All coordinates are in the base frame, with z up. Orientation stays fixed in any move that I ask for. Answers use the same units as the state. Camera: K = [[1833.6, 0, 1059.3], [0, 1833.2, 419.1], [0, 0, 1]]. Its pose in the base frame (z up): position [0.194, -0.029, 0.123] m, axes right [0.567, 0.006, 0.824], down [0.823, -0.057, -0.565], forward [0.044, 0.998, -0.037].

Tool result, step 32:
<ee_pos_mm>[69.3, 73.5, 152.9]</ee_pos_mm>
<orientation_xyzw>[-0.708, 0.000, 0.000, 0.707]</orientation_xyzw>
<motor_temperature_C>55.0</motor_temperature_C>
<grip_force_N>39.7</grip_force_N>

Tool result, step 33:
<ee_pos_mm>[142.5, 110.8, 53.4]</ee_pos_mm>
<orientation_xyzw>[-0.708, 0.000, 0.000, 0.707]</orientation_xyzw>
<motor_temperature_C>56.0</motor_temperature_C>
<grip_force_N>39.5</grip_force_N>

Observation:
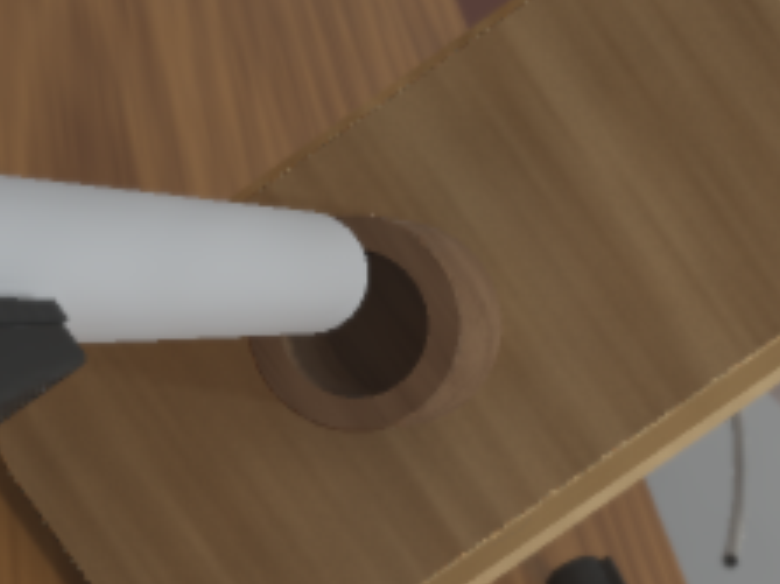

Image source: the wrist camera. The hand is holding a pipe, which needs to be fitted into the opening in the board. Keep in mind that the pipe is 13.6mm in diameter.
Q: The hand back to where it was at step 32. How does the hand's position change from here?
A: [-73.2, -37.3, 99.5]
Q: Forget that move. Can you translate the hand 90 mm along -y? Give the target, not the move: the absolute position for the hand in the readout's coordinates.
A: [142.5, 20.8, 53.4]
